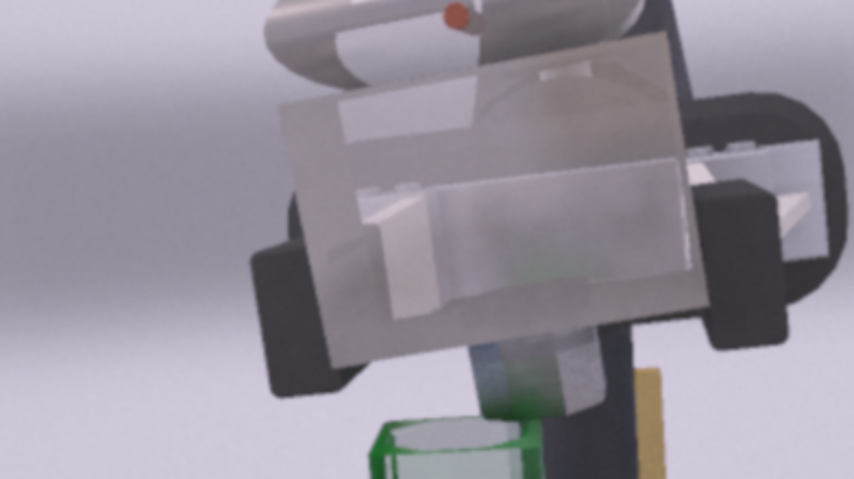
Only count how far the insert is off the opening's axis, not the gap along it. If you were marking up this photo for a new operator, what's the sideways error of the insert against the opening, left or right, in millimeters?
Right, 11.3 mm

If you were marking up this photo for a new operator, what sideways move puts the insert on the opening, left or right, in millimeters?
Left, 11.3 mm

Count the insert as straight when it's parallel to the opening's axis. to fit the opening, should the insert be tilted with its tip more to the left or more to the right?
left

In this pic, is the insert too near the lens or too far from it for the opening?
Too far
